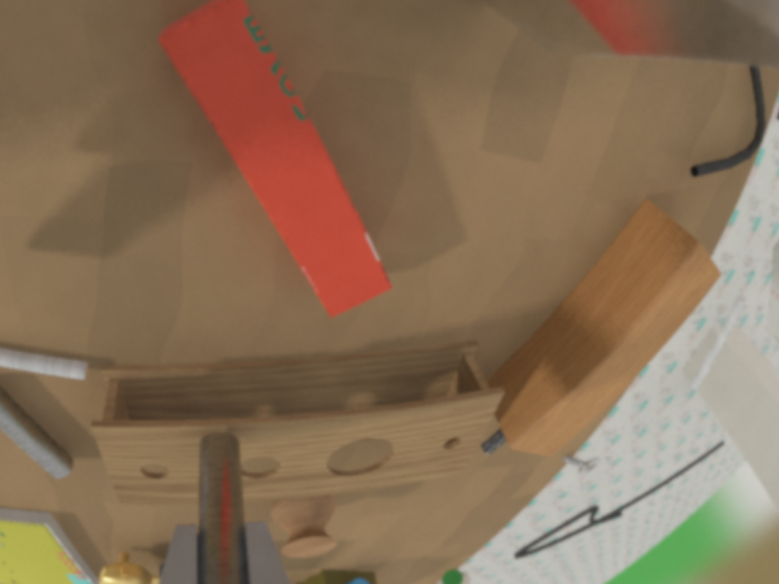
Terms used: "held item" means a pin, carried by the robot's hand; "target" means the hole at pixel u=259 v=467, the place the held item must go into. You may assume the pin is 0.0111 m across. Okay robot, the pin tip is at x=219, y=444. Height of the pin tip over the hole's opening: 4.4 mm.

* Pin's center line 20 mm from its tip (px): x=221, y=504
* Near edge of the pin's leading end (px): x=218, y=431
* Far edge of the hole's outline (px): x=259, y=478
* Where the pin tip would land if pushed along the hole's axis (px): x=218, y=432
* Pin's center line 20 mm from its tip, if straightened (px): x=222, y=508
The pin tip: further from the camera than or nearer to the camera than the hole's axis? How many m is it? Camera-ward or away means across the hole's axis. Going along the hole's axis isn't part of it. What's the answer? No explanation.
0.021 m nearer
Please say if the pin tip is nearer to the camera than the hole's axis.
Yes
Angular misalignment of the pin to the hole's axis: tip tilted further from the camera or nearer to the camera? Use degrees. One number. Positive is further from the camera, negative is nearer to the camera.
6
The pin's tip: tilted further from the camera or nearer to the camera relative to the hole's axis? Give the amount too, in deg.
6° further
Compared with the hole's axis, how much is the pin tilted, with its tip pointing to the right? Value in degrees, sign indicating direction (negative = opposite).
0
